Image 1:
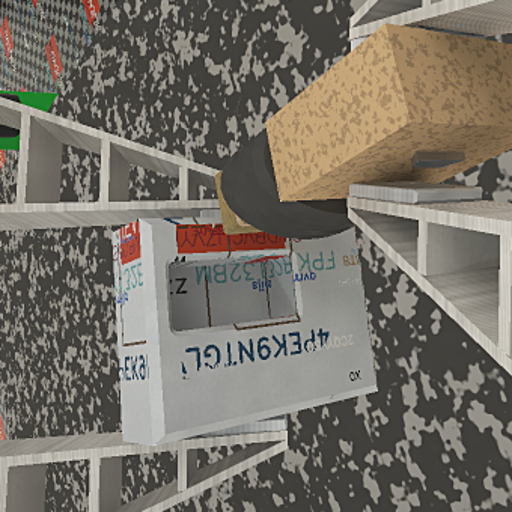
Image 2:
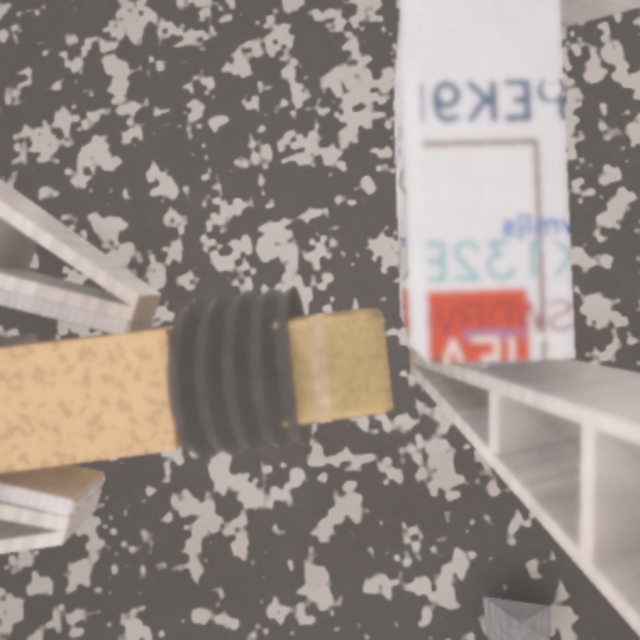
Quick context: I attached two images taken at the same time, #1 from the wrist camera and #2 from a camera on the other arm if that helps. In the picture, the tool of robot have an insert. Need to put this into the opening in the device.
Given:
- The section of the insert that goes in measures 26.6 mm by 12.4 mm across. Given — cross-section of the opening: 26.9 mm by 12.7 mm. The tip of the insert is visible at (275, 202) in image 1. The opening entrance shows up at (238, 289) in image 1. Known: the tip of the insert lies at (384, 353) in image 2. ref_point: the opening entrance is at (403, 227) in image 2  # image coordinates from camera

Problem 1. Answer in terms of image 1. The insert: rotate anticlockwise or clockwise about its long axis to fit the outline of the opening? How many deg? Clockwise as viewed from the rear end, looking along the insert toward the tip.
2° clockwise
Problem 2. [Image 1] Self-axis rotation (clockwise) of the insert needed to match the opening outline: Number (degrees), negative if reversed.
2
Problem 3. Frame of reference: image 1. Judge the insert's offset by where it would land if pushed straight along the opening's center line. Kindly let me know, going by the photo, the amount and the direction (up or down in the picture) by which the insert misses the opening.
Up, 14 mm
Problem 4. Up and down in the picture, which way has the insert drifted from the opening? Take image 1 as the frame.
Up
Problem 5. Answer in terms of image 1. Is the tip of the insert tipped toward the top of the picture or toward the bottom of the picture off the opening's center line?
Down
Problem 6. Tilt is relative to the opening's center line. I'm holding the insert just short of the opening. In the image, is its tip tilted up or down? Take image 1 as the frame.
Down
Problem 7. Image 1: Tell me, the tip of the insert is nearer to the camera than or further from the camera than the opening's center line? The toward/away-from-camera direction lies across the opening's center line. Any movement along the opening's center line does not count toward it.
Further
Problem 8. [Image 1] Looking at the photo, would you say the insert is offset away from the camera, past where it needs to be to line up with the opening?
Yes
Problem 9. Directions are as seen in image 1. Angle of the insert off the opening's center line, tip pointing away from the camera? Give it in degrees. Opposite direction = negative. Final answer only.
1
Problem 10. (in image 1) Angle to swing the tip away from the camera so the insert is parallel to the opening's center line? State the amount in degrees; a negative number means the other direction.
-1
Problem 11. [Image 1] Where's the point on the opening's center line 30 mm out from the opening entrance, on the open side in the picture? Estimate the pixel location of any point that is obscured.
(328, 268)
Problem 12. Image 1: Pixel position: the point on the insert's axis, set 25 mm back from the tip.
(343, 161)
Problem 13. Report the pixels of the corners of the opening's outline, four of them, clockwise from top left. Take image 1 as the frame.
(170, 261), (292, 254), (299, 315), (175, 331)
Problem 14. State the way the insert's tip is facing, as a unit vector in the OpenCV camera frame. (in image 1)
[-0.57, 0.34, 0.75]
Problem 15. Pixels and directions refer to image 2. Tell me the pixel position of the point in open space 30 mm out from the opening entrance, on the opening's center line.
(163, 234)
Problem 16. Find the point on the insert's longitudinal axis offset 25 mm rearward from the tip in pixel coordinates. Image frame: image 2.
(199, 375)
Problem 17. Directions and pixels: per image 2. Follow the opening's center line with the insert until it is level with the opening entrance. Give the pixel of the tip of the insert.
(405, 352)
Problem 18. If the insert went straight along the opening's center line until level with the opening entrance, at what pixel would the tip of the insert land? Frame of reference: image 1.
(268, 205)
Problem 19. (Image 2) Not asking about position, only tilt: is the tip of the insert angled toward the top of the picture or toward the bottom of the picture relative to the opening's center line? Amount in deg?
5° up
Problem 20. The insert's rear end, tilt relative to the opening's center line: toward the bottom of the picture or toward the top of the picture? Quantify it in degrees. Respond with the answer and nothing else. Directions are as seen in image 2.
5° down
